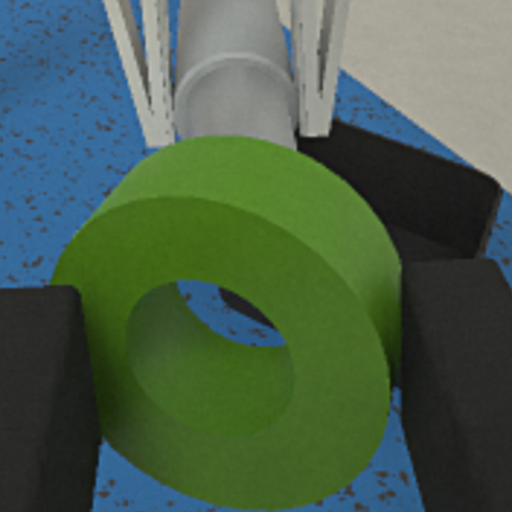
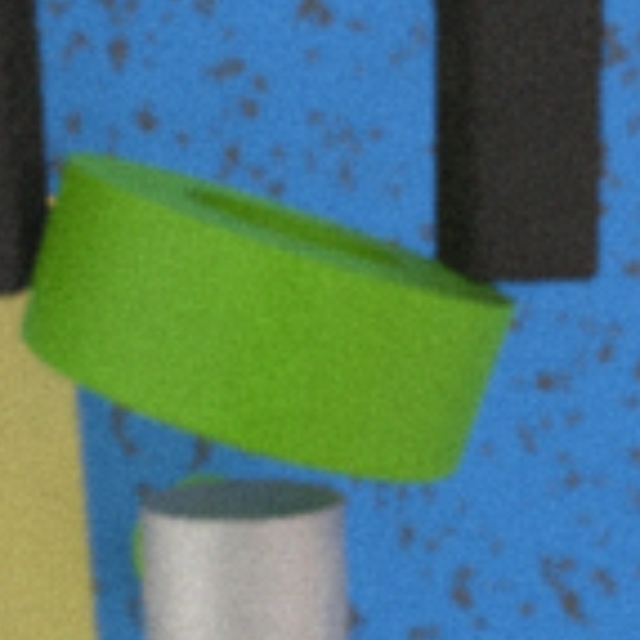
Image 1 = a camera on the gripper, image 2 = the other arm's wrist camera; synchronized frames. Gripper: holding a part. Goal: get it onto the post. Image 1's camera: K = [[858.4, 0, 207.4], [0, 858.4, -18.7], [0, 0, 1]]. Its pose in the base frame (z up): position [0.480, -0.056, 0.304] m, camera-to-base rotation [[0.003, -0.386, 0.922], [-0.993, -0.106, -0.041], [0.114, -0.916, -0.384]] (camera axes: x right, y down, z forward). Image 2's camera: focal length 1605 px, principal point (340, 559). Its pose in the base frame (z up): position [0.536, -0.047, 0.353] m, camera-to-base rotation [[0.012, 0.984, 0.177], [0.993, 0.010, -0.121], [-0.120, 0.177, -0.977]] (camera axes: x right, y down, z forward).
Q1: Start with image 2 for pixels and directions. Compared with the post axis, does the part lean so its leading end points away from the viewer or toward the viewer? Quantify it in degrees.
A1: away, 3.7 degrees

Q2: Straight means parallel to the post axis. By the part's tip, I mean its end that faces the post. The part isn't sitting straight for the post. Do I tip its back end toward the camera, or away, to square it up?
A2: Away

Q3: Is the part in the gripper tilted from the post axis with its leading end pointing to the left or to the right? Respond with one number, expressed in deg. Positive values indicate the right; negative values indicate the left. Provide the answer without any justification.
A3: -19.1

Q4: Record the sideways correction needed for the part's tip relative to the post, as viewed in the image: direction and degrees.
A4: Right, 19.1°
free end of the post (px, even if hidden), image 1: (245, 232)
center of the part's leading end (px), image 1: (246, 278)
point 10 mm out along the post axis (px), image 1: (250, 297)
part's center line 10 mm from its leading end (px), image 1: (213, 347)
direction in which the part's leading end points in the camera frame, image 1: [0.33, -0.27, 0.91]
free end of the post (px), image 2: (242, 499)
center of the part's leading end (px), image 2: (241, 397)
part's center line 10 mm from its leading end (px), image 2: (287, 252)
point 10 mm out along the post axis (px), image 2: (236, 350)
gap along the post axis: 6.8 mm
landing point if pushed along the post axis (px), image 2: (245, 497)
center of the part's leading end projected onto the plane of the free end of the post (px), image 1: (243, 235)
